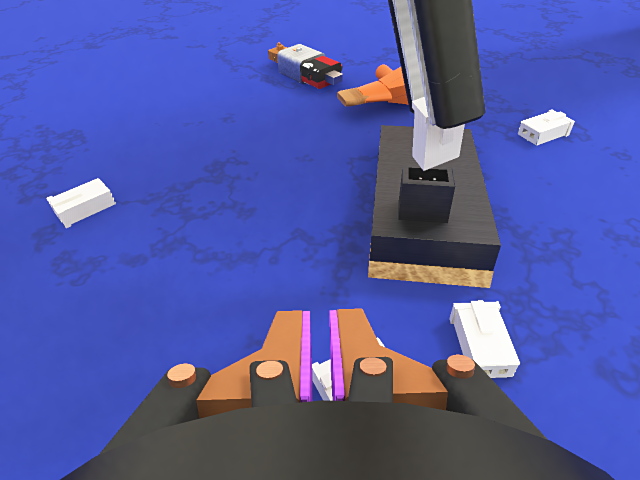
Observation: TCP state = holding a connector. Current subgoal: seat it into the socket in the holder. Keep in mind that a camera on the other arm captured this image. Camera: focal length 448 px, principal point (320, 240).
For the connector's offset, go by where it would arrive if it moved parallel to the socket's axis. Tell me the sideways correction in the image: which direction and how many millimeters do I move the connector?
Left, 1.3 mm

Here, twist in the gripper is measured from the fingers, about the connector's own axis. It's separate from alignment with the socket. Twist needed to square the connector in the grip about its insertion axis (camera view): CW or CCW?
CW

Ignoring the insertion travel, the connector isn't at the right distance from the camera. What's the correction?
Move it farther from the camera.

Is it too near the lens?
Yes

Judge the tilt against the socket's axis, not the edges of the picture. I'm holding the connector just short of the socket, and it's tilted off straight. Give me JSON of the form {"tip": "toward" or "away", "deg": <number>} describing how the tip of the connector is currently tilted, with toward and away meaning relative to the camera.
{"tip": "away", "deg": 17.2}

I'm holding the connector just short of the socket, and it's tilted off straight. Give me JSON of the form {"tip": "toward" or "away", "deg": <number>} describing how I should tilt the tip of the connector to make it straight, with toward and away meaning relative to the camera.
{"tip": "toward", "deg": 17.2}

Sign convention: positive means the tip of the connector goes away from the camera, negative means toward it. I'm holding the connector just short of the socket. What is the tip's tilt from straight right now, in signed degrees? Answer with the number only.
17.2

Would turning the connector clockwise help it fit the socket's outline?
Yes.
